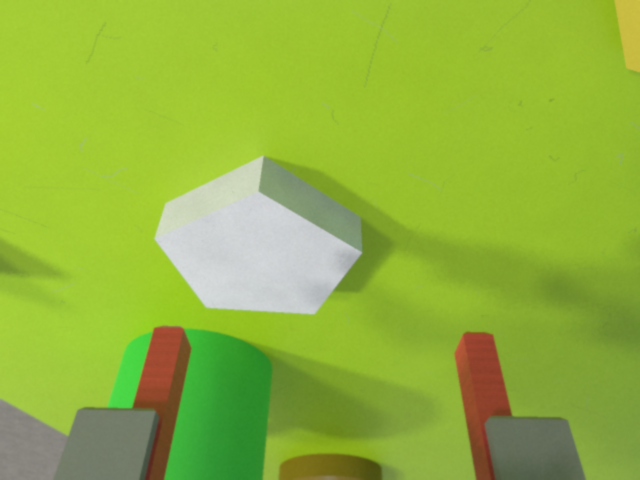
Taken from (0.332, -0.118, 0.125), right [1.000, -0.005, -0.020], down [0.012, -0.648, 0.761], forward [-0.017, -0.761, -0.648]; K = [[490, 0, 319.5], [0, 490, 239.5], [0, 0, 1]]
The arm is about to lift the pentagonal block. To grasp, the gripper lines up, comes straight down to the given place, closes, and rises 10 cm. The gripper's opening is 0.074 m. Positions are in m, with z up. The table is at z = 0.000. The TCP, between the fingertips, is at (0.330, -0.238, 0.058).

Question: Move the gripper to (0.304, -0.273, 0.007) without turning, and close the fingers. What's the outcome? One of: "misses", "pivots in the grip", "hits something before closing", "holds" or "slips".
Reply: holds

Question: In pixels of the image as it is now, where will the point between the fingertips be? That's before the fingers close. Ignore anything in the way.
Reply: (258, 265)

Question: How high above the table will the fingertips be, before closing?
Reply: 0.007 m
